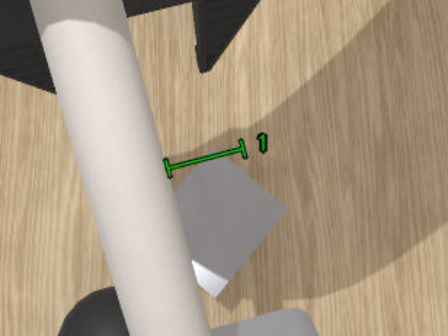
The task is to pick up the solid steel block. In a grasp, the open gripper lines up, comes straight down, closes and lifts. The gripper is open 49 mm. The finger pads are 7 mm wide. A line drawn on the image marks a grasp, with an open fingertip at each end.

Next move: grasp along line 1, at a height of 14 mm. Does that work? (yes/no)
no
